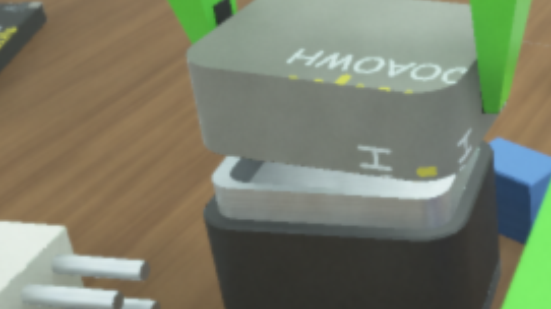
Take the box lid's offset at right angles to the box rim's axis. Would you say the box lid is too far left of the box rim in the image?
No

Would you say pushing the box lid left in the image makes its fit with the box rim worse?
No

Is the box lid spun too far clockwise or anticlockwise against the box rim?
clockwise
